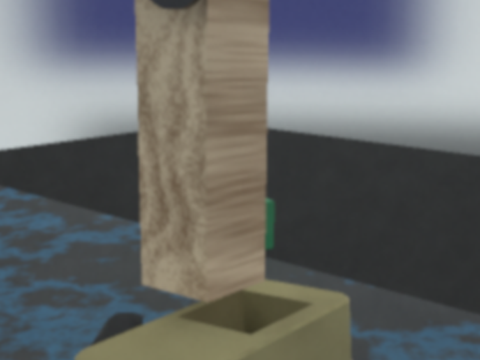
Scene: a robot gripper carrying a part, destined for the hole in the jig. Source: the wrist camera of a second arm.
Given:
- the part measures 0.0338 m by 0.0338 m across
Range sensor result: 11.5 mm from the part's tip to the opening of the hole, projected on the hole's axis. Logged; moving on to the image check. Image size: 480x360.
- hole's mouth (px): (245, 310)
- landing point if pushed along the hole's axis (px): (206, 310)

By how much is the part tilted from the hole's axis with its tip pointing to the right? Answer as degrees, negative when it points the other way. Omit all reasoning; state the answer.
-5

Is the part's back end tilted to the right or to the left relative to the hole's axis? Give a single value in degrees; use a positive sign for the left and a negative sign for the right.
-5
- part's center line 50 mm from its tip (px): (203, 156)
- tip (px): (204, 282)
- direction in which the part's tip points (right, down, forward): [-0.03, 0.97, 0.24]
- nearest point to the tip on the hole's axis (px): (243, 282)
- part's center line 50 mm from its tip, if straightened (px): (193, 156)
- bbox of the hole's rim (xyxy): [176, 289, 313, 334]
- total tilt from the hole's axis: 5°
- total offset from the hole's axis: 16.0 mm
